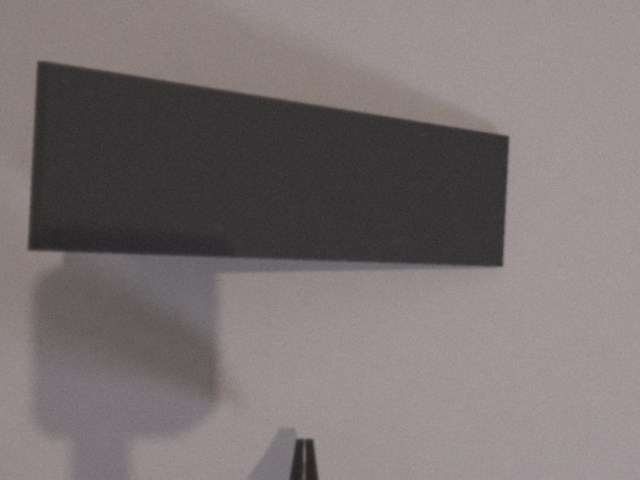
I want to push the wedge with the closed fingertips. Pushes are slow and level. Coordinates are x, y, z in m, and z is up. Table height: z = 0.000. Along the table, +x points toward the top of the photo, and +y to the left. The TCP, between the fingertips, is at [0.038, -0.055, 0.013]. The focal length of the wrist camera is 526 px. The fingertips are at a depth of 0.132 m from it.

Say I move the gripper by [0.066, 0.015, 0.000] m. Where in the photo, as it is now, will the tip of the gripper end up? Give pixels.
[246, 192]

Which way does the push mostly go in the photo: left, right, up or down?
up

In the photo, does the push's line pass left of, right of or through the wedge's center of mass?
Through it

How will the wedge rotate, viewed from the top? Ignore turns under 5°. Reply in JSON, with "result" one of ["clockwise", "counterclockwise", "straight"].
{"result": "straight"}
